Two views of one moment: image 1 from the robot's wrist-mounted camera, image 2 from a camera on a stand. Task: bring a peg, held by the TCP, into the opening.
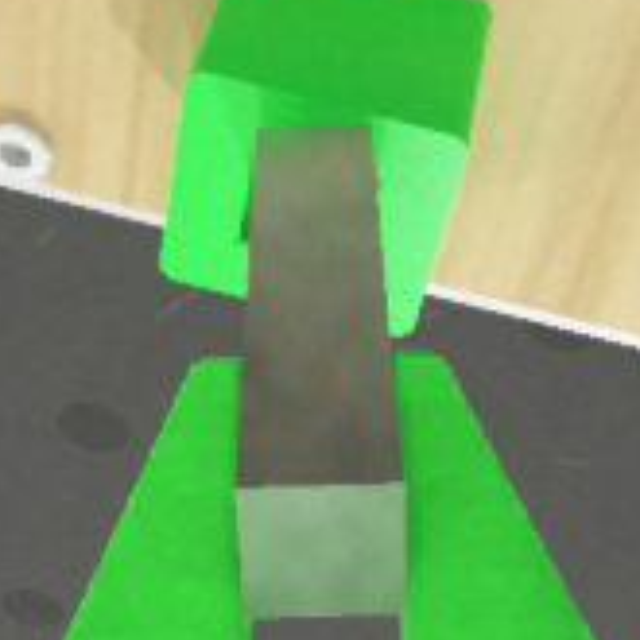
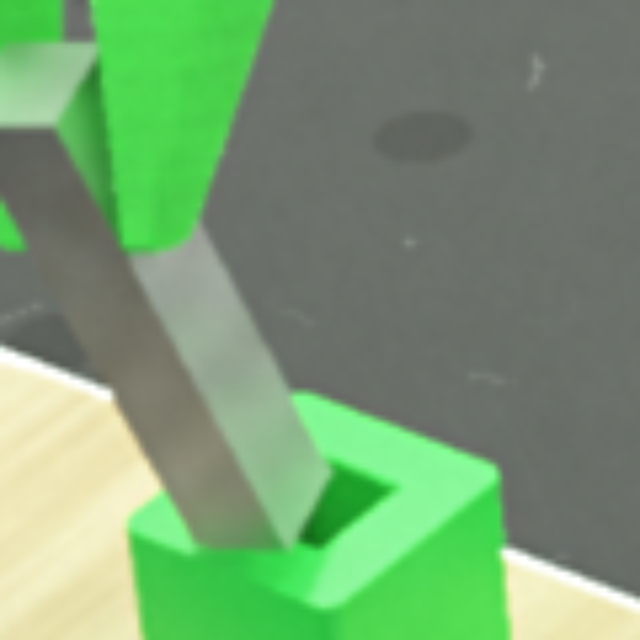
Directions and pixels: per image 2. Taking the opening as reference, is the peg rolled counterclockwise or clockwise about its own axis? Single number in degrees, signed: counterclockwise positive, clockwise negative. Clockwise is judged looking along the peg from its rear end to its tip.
13
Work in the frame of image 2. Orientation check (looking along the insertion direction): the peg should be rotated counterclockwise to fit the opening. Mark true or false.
False
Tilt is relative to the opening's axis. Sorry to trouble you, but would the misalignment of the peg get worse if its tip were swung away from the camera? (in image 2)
Yes
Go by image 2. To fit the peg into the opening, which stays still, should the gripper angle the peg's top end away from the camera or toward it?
Angle the top end 6 degrees away from the camera.
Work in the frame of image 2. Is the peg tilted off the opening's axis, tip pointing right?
yes
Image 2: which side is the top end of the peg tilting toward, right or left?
left
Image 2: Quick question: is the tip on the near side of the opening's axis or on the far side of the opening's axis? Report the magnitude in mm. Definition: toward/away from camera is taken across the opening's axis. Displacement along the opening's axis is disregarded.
near side, 3.6 mm
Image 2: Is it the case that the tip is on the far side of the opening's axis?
no
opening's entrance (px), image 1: (305, 212)
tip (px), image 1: (315, 179)
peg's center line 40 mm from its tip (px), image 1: (320, 485)
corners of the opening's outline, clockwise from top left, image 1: (254, 149), (378, 181), (354, 271), (237, 241)
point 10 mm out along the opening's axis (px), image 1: (281, 297)
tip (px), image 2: (263, 509)
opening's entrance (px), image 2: (311, 497)
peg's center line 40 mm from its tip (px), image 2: (62, 142)
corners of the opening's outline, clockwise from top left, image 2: (223, 509), (303, 448), (399, 486), (319, 548)
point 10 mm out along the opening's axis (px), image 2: (299, 393)
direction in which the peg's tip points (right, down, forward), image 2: [0.32, 0.70, 0.64]
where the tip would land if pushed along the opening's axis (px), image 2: (266, 529)
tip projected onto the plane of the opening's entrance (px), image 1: (320, 162)
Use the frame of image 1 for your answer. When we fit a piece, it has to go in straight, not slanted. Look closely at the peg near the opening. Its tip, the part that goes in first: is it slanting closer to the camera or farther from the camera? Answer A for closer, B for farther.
B
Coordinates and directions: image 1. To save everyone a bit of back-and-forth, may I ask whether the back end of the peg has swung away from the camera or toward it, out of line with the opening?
Toward
